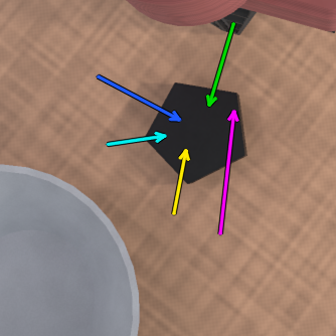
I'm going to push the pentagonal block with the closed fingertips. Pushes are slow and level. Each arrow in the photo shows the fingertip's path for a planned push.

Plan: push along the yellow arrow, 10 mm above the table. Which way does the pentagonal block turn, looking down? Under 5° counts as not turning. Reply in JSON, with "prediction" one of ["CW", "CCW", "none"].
{"prediction": "none"}
